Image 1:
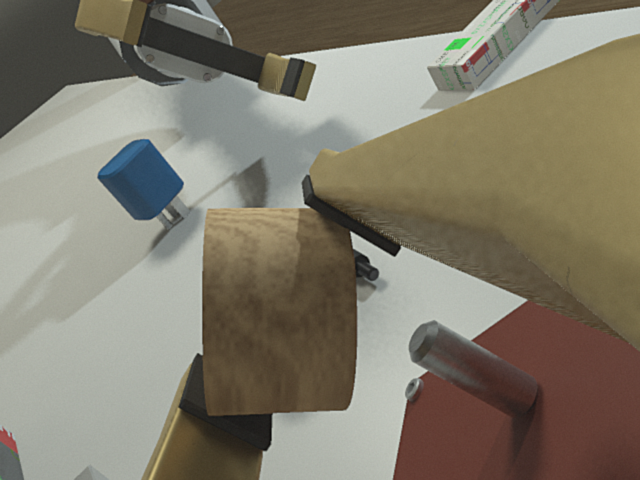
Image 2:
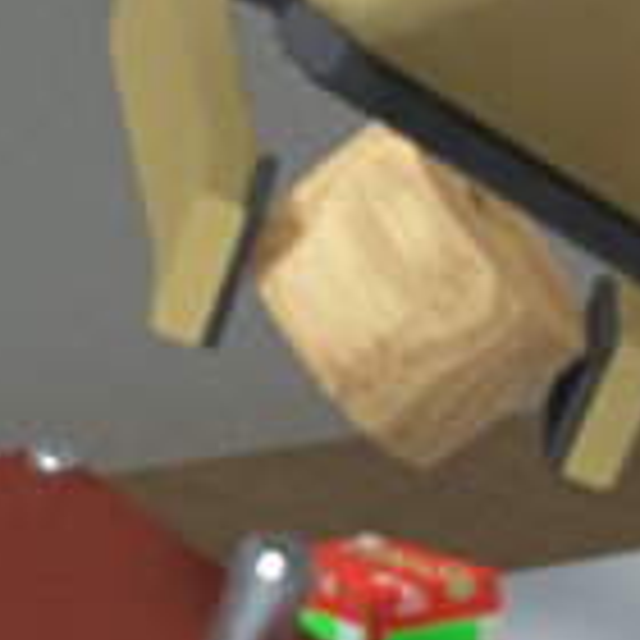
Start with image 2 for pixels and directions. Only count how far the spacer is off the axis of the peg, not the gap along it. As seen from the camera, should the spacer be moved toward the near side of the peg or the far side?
near

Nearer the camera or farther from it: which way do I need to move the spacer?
Nearer the camera.

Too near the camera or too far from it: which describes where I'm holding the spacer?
Too far from it.

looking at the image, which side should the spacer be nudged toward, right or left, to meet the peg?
right

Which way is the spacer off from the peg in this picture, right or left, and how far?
Left, 2.4 mm

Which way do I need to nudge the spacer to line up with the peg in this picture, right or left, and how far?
Right, 2.4 mm

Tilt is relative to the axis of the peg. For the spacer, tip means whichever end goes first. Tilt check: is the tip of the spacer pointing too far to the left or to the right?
left
